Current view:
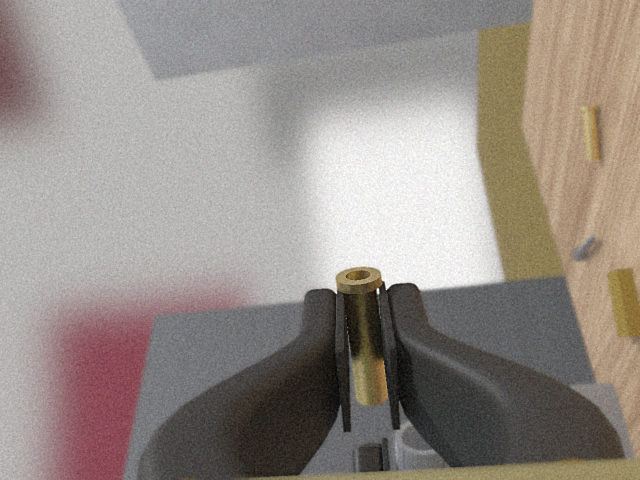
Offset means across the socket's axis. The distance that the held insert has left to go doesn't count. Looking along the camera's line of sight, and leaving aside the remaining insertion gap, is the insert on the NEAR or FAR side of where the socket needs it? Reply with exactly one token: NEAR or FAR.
FAR
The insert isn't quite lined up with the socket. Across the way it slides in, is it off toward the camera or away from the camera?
away
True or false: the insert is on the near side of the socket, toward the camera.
False
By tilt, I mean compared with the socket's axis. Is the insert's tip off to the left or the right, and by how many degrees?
The right, 2°
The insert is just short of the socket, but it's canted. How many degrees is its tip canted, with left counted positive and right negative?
-2°
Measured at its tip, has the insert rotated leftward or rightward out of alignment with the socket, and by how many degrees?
Rightward, 2°
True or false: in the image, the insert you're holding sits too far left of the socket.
True
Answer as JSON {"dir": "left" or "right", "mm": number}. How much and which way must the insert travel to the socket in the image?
{"dir": "right", "mm": 10.4}
